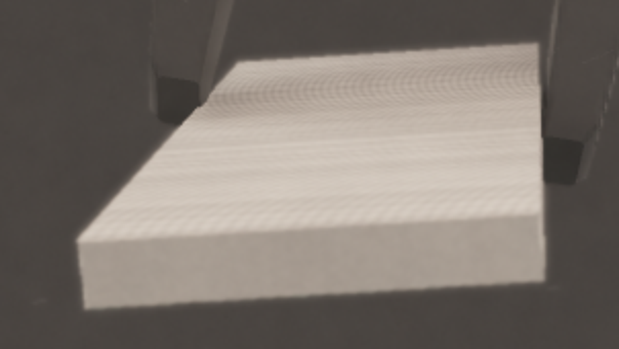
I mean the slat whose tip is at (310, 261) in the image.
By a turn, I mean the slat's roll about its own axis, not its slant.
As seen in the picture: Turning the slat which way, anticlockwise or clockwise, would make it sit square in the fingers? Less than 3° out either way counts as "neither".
Clockwise
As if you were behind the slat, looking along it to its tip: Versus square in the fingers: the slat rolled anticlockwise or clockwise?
Clockwise
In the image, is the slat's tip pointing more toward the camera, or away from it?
Toward
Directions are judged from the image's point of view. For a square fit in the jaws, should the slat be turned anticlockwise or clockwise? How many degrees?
13° clockwise
